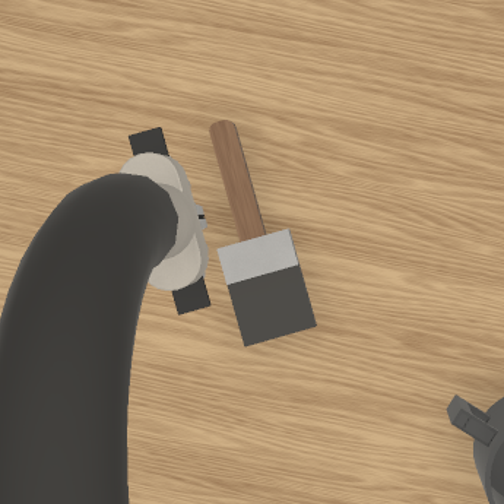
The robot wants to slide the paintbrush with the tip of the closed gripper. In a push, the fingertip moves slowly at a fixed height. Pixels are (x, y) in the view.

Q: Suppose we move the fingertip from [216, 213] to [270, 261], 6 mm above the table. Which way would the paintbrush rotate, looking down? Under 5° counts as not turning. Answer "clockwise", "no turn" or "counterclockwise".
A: no turn
